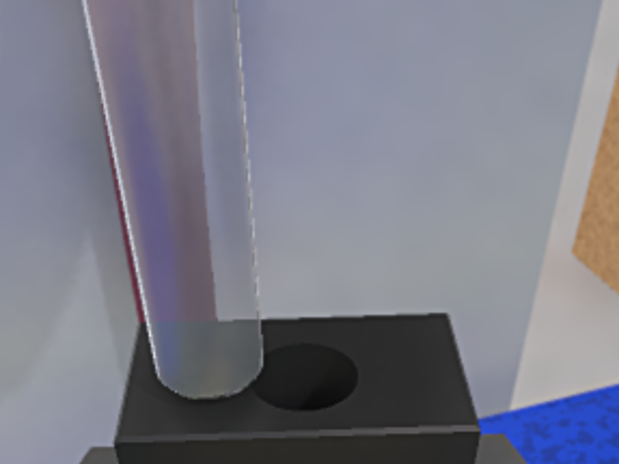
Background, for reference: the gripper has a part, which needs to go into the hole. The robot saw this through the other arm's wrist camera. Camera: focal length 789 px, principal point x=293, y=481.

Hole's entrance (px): x=303, y=375
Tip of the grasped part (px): x=210, y=368
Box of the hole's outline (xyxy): [249, 343, 358, 411]
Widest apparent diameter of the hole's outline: 109 px
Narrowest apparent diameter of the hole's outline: 68 px
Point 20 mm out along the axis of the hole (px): x=300, y=235
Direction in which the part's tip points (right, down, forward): [0.03, 0.69, 0.72]
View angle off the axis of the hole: 52 deg
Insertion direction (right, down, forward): [0.03, 0.70, 0.71]
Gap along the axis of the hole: 2.6 mm
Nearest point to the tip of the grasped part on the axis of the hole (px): x=303, y=359
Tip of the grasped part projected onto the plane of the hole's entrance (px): x=212, y=384
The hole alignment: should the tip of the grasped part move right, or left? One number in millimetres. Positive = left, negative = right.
-12.0
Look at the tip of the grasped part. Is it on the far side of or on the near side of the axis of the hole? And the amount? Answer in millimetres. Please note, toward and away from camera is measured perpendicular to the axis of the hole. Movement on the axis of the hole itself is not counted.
Near side, 0.5 mm
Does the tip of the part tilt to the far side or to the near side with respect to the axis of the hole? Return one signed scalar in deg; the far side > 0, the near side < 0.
+1
